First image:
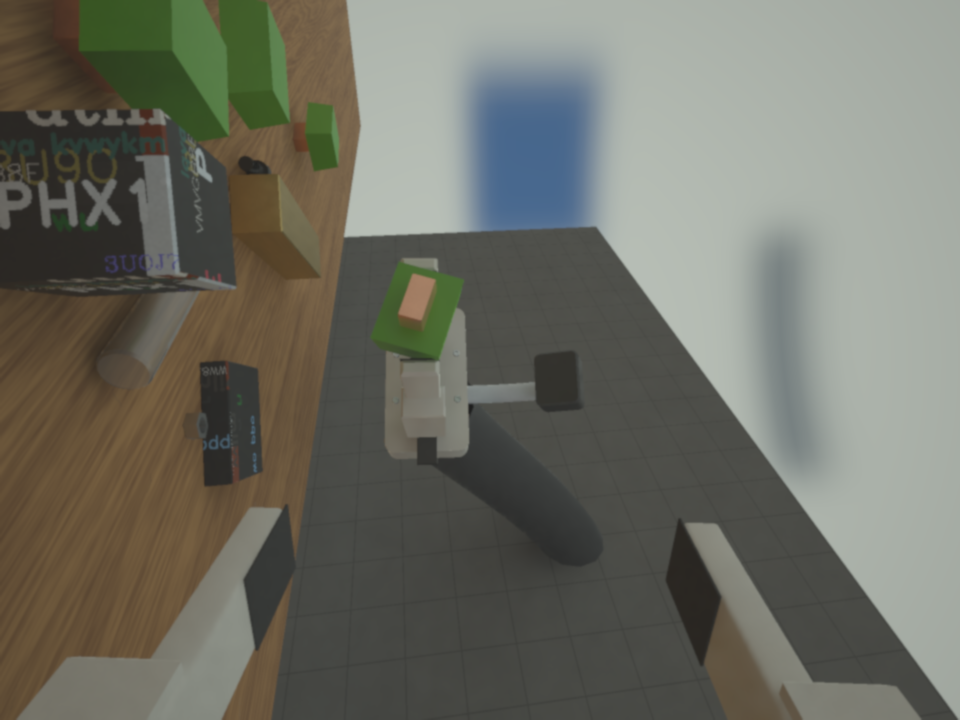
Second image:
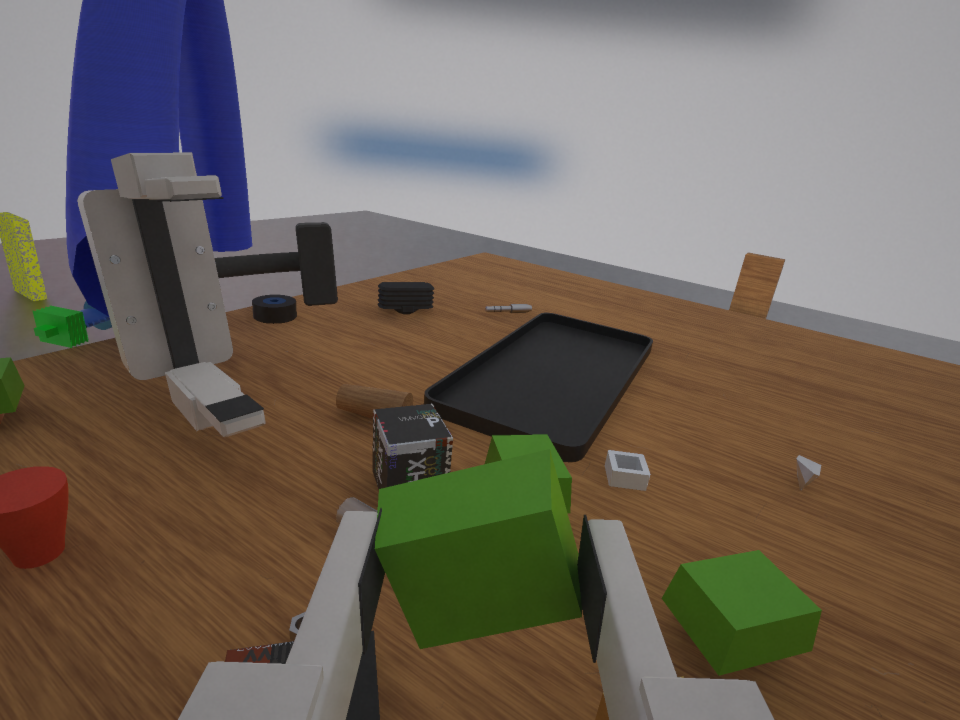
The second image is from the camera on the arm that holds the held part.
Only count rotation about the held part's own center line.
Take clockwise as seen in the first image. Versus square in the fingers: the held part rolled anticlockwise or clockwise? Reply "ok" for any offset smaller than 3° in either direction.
clockwise
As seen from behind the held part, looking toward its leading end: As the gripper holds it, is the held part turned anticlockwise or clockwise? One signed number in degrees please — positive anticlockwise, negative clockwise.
18
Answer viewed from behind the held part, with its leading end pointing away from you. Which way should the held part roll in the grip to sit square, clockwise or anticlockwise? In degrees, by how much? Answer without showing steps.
18° clockwise
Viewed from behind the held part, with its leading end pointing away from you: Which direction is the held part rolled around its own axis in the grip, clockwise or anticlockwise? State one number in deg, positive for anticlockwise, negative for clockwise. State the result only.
18
